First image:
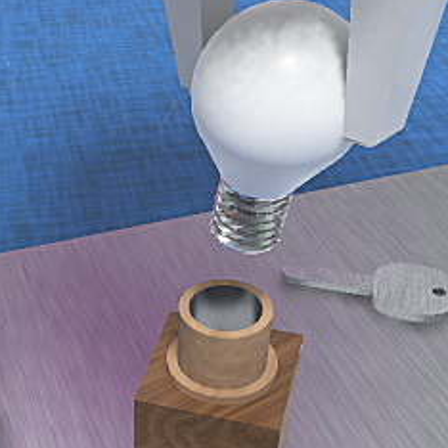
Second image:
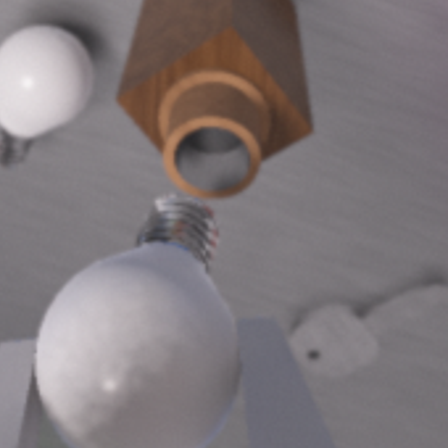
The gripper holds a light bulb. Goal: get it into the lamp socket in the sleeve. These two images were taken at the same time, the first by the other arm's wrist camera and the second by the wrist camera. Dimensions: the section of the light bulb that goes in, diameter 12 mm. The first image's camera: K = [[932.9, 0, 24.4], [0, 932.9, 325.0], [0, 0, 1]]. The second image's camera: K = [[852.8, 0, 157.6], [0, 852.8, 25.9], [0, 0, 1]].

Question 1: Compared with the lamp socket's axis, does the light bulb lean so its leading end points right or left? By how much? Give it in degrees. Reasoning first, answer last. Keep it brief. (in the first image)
Leading end at [244, 232]
30 mm back along its center line: [284, 76]
If it were straight, that would be at [258, 65]
The difference has a component of 26.2 px right
At about 7.0 px/mm, that's 26.2 / 7.0 = 3.7 mm
Its back end leans asin(3.7 / 30) = 7° that way, so its leading end points left
Final answer: left, 7°

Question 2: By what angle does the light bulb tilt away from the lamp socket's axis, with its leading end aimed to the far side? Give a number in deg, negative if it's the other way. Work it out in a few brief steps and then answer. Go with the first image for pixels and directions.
If it were straight, the light bulb would be seen about 55° from end-on
It's seen about 51° from end-on
Its back end leans 55 - 51 = 4° to the near side, so its leading end points to the far side
Final answer: 4

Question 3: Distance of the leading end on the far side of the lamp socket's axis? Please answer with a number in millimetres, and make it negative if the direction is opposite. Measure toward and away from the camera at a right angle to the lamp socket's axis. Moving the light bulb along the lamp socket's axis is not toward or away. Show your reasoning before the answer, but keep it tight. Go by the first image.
The first image: leading end at [244, 232], lamp socket at [225, 307]
The second image: leading end at [183, 223], lamp socket at [211, 159]
Let g be the gap along the axis, d the offset away from the first image's camera, and s the offset to the right in the first image
s ≈ 2.1 mm
In the first image it looks 13.0 mm out along the axis: 0.77 g + 0.64 d = 13.0
In the second image it looks -3.7 mm across the axis (right is positive): 0.74 d - 0.68 s = -3.7
Solving: g = 19.4 mm, d = -3.1 mm
Final answer: -3.1

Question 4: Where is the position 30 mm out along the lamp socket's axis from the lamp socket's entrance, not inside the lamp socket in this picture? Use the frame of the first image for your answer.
[236, 167]

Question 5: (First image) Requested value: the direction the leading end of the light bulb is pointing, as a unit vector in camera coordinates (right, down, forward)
[-0.02, 0.68, 0.73]

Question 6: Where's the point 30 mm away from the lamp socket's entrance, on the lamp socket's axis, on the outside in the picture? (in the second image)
[204, 274]

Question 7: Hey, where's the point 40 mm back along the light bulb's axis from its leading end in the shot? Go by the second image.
[110, 443]

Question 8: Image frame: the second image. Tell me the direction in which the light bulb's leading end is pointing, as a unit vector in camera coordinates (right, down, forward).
[0.24, -0.43, 0.87]

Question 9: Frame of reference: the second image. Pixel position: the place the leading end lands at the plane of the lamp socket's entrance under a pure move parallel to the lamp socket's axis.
[190, 155]

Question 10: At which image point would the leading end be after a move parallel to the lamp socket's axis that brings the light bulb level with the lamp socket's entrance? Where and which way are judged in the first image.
[236, 319]

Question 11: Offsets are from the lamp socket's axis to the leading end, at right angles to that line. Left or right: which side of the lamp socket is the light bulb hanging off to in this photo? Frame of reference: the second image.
left

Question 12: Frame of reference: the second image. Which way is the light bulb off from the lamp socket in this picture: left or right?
left
